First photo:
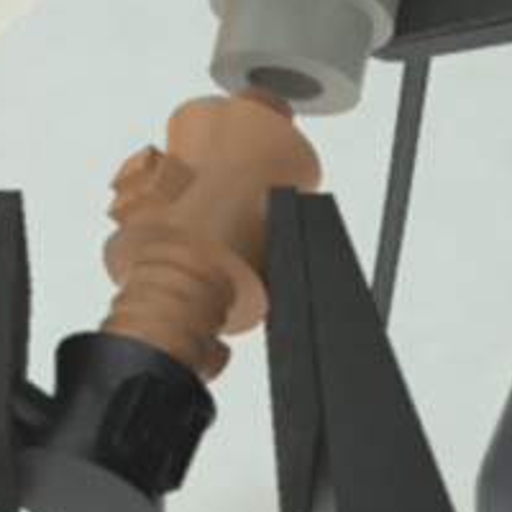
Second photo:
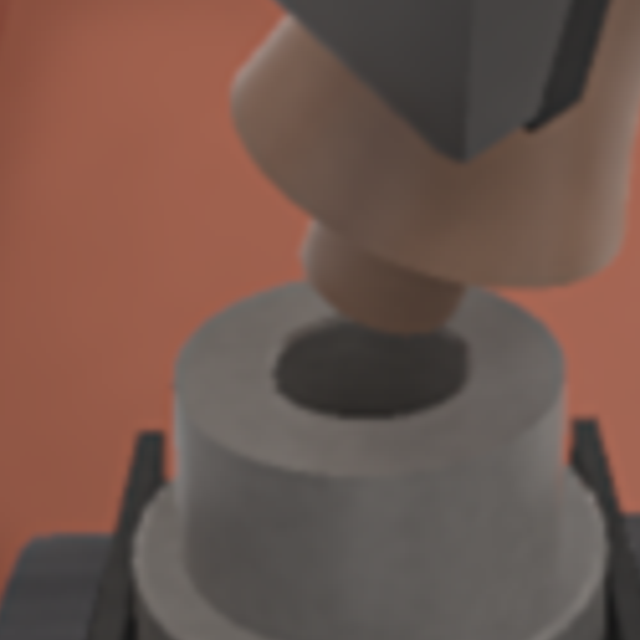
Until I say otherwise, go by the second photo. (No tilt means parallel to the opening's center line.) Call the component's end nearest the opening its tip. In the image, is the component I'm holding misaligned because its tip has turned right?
No
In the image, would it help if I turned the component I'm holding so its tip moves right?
Yes
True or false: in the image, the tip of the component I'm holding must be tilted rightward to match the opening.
True
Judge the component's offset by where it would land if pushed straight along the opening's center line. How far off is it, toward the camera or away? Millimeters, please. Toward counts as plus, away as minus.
-1.6 mm
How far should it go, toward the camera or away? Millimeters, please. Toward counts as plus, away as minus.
+1.6 mm
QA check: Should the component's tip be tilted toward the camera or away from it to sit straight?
The tip should be tilted 8.6° toward the camera.
